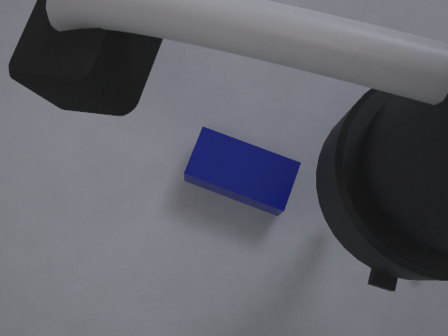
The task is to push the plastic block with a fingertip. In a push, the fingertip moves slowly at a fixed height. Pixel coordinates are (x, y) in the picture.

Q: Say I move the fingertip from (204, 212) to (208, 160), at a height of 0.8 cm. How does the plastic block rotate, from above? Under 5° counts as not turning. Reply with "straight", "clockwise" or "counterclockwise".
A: clockwise
